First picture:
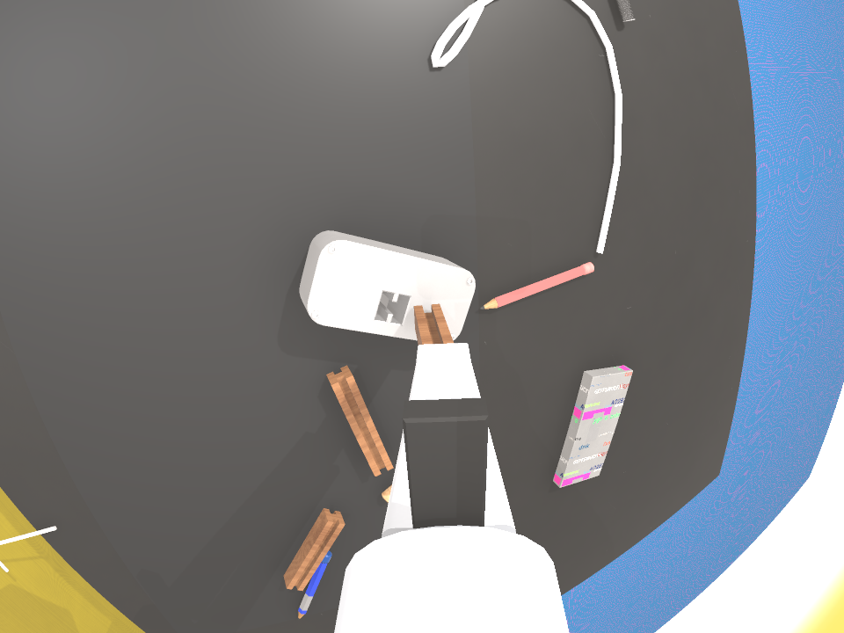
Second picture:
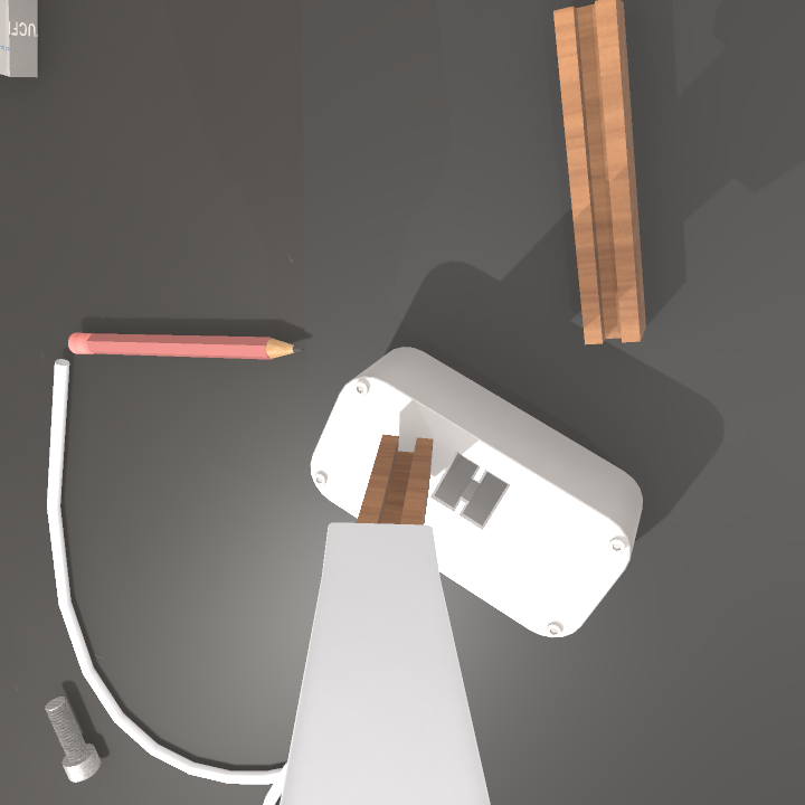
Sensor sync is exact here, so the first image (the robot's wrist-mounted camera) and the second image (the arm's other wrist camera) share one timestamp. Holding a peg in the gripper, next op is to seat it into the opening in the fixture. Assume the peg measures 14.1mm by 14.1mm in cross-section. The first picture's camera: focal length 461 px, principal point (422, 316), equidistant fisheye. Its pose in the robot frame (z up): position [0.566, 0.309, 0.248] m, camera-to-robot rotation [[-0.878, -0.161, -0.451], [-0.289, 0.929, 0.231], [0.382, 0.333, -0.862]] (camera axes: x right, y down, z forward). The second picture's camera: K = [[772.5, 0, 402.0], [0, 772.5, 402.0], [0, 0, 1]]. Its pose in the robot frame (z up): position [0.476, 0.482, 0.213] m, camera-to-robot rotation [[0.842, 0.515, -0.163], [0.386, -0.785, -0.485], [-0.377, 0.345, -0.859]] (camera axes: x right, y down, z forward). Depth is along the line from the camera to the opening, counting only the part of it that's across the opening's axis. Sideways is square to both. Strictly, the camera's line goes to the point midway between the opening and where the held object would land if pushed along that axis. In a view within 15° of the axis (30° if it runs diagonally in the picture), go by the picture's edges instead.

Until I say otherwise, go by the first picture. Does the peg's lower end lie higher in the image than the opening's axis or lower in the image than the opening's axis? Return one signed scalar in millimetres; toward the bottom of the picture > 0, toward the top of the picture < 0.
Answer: 6

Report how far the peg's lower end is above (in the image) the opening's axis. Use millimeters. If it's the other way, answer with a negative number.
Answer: -6

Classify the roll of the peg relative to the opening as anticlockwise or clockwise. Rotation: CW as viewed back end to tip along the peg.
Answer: Anticlockwise

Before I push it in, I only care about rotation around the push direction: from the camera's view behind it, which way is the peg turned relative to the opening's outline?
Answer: Counterclockwise

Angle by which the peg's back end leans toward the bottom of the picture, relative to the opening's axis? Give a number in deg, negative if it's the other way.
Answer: 3

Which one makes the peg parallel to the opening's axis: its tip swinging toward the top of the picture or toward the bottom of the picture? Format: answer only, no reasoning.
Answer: Down

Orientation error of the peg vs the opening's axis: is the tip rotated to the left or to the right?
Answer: Right

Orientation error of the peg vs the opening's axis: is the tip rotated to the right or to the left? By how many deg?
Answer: Right, 17 deg

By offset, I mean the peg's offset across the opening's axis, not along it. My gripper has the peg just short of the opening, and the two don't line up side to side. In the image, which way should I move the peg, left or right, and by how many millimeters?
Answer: Left, 18 mm

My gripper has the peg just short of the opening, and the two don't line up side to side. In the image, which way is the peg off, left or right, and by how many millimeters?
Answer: Right, 18 mm
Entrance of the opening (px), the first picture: (393, 308)
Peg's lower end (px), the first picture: (427, 316)
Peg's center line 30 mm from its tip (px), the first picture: (434, 341)
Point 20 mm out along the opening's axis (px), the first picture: (406, 321)
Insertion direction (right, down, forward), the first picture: [-0.38, -0.33, 0.86]
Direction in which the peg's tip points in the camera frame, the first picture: [-0.10, -0.40, 0.91]
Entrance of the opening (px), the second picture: (469, 491)
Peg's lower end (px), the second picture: (406, 459)
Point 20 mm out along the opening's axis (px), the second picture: (445, 525)
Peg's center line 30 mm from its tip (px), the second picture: (395, 512)
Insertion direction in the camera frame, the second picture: [0.38, -0.34, 0.86]
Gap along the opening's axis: 4 mm
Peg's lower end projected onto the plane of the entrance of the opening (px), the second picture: (411, 454)
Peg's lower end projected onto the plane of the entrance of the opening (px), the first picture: (424, 314)

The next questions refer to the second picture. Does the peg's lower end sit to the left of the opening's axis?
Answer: Yes
